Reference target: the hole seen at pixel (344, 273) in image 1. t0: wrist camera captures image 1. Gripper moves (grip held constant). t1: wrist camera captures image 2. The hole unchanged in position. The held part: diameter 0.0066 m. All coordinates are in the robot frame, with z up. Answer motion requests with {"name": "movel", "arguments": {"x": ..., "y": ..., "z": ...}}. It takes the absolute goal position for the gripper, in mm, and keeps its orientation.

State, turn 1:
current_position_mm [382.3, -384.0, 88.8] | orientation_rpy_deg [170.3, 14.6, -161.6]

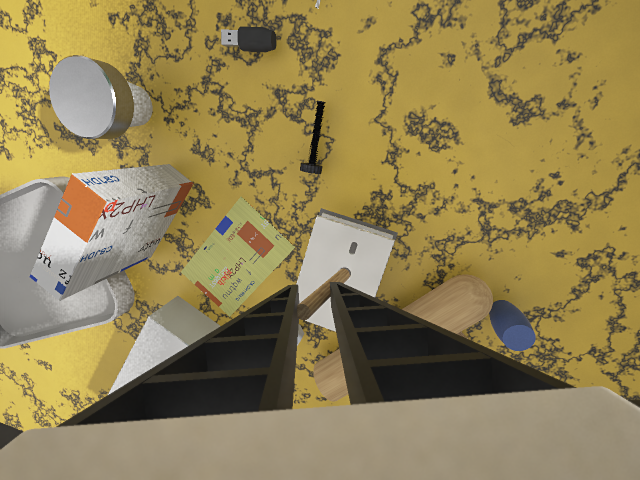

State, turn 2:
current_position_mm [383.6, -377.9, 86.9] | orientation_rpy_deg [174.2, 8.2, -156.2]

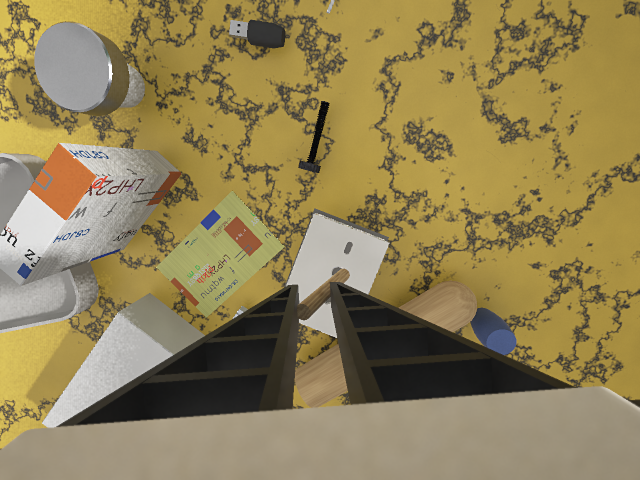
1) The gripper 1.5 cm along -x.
{"name": "movel", "arguments": {"x": 368.6, "y": -377.9, "z": 86.9}}

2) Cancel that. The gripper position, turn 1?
[382.3, -384.0, 88.8]
